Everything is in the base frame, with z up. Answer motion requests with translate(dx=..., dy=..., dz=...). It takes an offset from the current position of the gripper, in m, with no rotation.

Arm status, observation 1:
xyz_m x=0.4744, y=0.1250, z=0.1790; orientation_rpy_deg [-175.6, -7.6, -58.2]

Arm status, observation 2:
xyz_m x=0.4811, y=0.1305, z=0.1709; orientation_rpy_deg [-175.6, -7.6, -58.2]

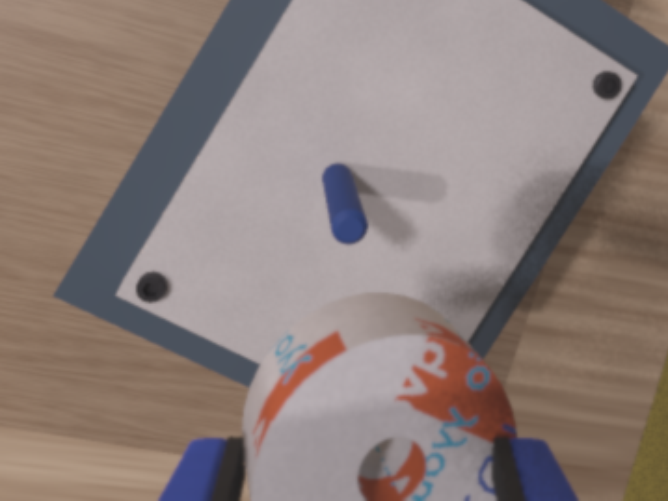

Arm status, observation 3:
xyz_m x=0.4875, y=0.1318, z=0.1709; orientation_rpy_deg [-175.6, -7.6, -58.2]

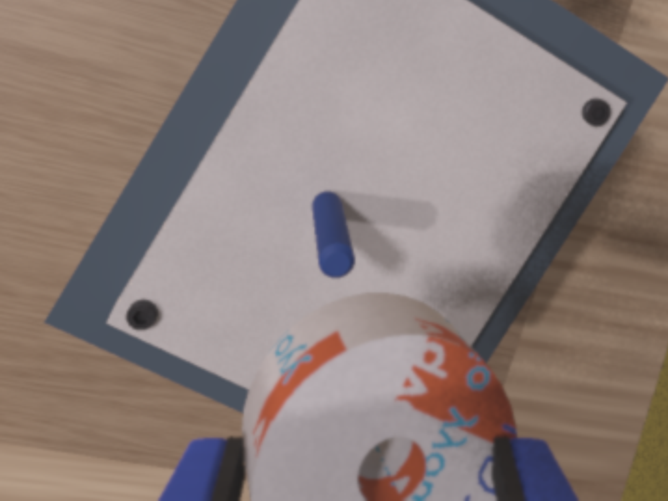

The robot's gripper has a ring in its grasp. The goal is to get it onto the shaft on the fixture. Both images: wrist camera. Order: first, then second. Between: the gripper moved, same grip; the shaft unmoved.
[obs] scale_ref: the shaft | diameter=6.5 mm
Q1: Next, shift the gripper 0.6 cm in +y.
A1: translate(dx=0.0000, dy=0.0060, dz=0.0000)

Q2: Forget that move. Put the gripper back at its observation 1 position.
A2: translate(dx=-0.0131, dy=-0.0068, dz=0.0081)
